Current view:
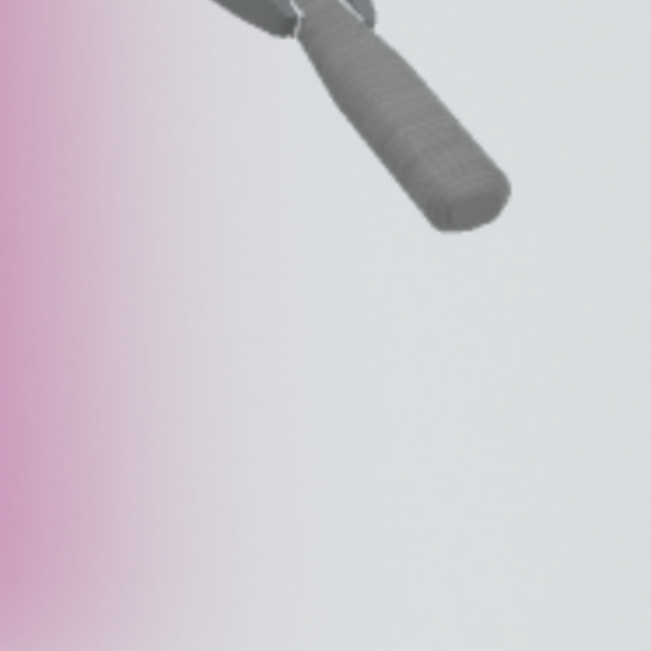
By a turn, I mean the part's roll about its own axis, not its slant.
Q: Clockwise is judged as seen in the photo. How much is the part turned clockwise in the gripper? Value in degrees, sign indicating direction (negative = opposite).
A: -29
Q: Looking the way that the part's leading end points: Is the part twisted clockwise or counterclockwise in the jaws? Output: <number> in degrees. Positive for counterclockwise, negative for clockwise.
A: -29
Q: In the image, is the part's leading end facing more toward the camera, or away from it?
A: Toward
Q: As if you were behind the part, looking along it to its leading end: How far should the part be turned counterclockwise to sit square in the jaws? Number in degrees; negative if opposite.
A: 29
